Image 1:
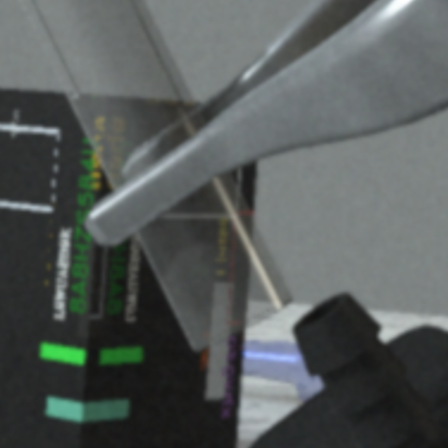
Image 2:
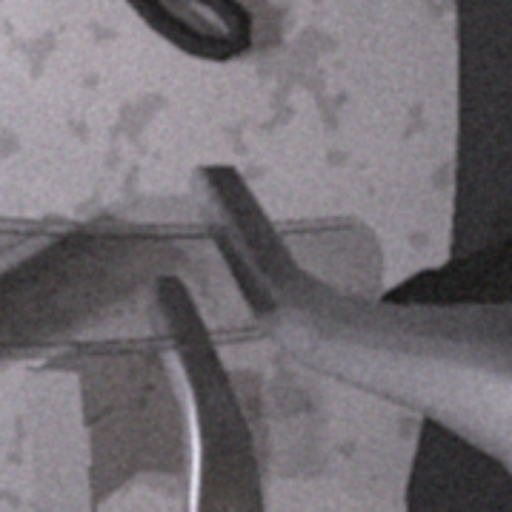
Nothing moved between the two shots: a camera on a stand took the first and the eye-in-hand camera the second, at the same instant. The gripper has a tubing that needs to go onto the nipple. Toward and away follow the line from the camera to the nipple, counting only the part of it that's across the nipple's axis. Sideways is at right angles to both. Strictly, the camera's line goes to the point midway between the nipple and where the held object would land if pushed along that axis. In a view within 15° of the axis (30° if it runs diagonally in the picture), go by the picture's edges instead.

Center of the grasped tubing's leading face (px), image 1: (244, 325)
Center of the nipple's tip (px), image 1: (320, 312)
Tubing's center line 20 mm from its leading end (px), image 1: (174, 184)
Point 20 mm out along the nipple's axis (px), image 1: (234, 180)
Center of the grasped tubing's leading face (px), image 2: (341, 270)
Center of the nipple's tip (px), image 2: (397, 321)
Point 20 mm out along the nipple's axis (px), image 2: (264, 361)
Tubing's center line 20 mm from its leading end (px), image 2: (224, 283)
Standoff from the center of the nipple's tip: 3 mm
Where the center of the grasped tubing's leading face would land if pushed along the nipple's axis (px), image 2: (358, 265)
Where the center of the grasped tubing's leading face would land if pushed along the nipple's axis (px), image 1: (256, 345)

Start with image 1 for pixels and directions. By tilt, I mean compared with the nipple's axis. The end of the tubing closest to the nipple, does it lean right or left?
It leans left.

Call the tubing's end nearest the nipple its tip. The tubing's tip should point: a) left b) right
b

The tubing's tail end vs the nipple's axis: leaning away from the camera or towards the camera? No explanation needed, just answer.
Away

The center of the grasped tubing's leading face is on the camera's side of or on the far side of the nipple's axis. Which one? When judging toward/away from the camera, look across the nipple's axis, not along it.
Far side

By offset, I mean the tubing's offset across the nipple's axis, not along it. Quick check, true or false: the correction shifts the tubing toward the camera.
True
